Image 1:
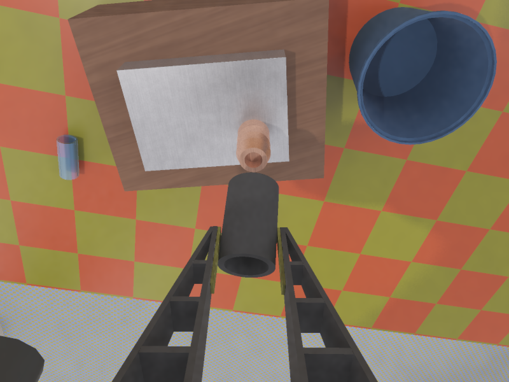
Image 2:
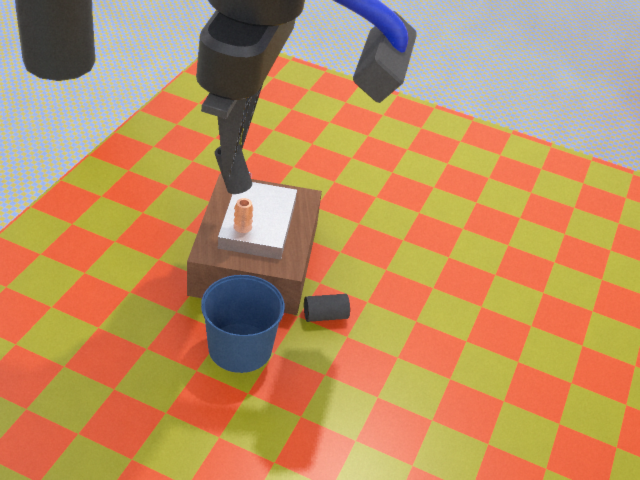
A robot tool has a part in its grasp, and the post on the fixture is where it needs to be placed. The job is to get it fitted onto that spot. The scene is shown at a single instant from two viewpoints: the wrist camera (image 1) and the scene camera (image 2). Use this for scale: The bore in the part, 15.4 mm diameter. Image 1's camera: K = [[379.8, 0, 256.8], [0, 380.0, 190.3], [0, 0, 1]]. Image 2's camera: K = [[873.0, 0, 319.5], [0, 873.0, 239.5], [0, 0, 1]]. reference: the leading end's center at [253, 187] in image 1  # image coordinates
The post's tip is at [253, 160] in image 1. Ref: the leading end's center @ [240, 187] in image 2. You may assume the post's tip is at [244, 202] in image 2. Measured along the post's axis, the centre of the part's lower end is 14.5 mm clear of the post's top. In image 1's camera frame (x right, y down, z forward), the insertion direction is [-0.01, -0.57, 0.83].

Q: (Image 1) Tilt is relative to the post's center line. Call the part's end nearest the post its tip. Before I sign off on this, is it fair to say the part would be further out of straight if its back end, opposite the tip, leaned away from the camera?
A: Yes
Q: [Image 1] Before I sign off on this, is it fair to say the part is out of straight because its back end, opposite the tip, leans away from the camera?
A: Yes
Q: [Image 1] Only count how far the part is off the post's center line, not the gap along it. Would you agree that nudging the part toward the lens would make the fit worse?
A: No
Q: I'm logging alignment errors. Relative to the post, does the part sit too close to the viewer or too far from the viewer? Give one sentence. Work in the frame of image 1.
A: It sits too far from the viewer.
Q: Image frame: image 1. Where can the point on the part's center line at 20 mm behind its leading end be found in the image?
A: [249, 232]
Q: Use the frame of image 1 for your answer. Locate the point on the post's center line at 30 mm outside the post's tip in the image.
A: [253, 202]
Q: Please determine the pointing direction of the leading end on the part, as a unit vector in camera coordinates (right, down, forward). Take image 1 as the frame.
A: [0.07, -0.82, 0.57]
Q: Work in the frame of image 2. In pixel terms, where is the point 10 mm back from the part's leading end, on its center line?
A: [236, 176]
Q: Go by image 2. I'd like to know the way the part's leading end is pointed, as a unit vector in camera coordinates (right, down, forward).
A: [0.23, 0.81, 0.55]
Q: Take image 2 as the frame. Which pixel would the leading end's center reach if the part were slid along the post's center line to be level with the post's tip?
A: [239, 201]
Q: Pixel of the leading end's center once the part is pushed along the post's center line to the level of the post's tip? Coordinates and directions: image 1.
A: [253, 168]
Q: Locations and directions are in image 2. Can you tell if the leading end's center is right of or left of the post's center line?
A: Left
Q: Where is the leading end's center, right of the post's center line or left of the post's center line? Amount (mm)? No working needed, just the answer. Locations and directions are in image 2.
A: 3.9 mm left
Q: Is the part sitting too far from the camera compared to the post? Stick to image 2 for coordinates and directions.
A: Yes
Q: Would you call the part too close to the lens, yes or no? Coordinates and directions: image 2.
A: No
